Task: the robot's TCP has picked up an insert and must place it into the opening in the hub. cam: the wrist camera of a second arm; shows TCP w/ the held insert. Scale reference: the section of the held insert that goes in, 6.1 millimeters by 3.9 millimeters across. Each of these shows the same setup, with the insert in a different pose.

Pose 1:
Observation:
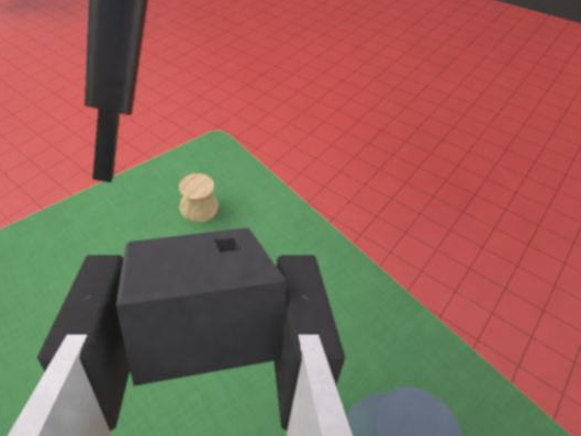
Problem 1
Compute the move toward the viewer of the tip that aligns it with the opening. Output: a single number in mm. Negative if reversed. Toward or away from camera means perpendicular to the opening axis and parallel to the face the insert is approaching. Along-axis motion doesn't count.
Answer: 18.5
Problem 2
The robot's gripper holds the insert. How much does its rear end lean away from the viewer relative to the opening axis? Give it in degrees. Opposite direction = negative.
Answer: 0.2
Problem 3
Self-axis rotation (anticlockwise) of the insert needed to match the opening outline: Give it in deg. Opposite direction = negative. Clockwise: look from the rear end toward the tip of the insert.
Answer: 0.0
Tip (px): (103, 178)
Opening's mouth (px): (227, 243)

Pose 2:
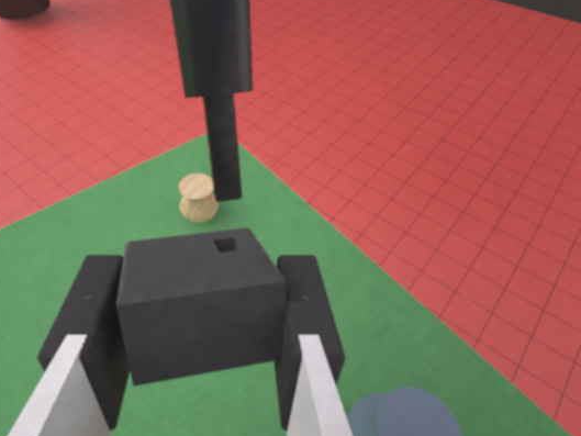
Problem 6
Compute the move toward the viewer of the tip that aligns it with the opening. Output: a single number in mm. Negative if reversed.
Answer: -10.4
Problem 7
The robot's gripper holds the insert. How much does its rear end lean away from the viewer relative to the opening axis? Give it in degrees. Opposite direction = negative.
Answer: -0.3
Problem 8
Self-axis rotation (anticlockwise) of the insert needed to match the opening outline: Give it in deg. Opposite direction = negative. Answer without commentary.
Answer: 5.5
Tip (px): (227, 194)
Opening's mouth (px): (227, 243)

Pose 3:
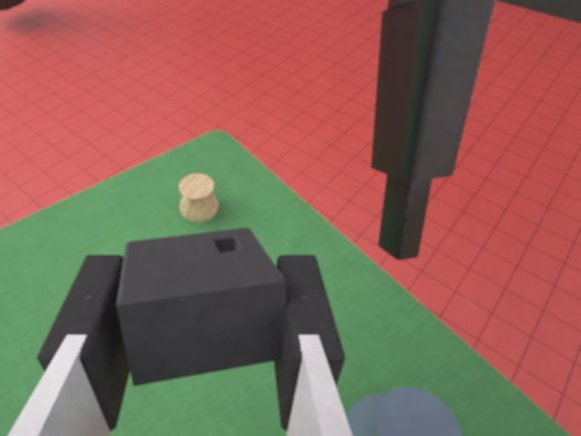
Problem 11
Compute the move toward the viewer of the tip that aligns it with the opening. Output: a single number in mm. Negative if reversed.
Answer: -0.6
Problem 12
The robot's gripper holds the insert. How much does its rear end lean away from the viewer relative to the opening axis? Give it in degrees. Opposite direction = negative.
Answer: -0.8
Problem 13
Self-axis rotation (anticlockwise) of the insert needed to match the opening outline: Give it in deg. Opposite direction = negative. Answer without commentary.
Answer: 0.0
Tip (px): (397, 251)
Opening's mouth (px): (227, 243)

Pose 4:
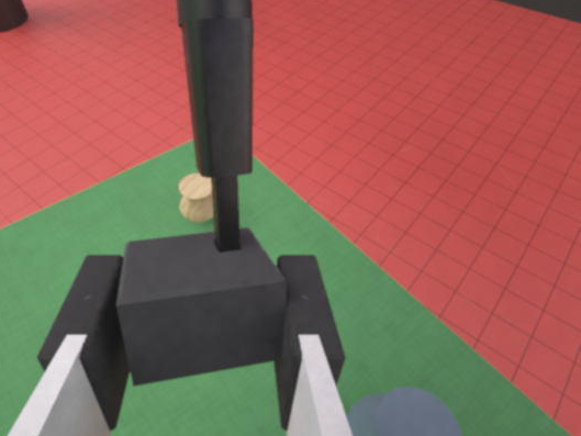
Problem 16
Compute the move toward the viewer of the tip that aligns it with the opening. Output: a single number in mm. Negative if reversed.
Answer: 0.0
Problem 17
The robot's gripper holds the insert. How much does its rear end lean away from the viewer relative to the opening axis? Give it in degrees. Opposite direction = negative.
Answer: 0.0
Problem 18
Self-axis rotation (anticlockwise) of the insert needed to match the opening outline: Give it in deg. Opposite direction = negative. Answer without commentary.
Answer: 0.0
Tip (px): (227, 243)
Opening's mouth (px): (227, 243)

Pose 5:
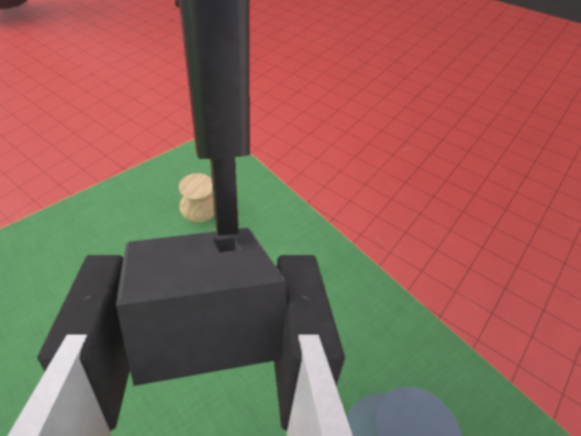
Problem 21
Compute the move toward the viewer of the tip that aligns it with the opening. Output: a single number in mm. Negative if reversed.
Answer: 0.0
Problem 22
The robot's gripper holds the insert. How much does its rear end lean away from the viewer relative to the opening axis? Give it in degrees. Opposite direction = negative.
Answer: 0.8
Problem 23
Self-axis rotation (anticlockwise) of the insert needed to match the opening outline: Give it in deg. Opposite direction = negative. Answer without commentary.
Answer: 3.6
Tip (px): (226, 229)
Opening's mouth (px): (227, 243)

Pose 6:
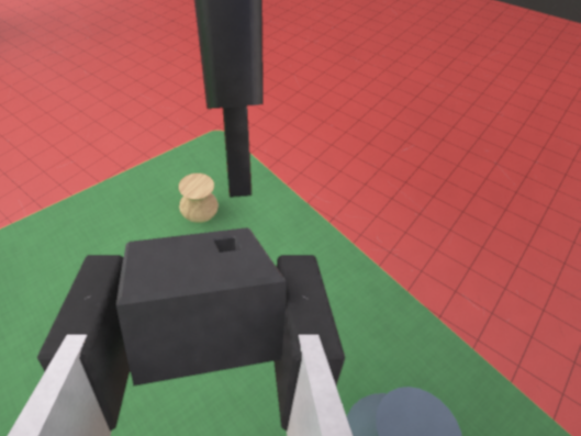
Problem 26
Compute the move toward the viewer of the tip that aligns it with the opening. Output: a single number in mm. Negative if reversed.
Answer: -1.8
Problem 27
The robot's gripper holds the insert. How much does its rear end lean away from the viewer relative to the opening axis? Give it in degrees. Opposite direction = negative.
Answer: 2.0
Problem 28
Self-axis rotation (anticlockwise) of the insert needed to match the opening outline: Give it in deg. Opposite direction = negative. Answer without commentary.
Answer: 10.1
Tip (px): (240, 192)
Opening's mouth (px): (227, 243)

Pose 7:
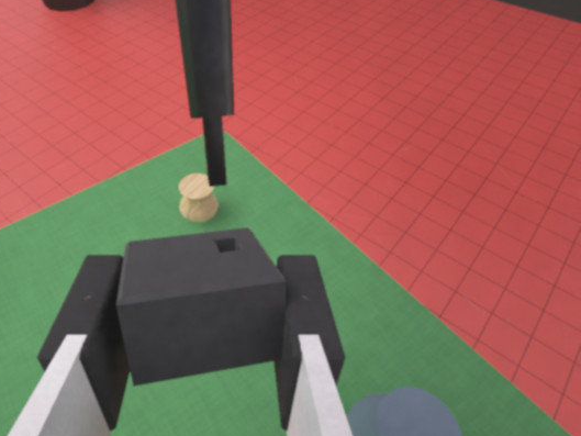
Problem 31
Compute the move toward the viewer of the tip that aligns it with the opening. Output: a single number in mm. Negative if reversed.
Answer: 15.0
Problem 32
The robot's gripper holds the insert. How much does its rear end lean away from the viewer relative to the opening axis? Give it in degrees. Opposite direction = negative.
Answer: -1.2
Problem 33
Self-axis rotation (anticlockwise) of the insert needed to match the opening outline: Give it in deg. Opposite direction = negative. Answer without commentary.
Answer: 5.5
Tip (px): (217, 182)
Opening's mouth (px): (227, 243)

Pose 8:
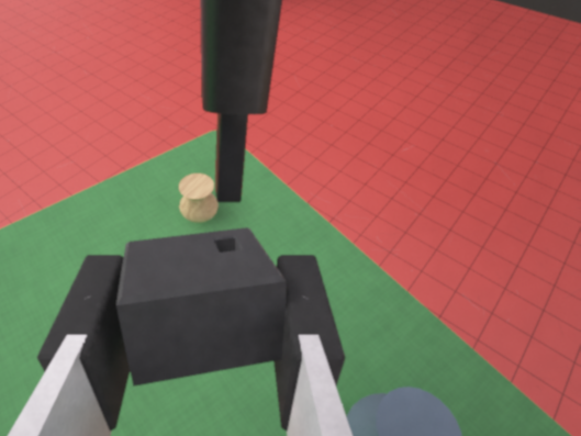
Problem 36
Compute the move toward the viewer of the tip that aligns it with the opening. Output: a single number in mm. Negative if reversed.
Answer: -5.8
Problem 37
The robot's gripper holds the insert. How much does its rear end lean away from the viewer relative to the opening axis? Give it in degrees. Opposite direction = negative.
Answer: -10.5
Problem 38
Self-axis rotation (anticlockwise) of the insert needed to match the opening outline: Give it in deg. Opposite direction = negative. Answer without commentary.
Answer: 6.2
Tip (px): (227, 194)
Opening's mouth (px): (227, 243)
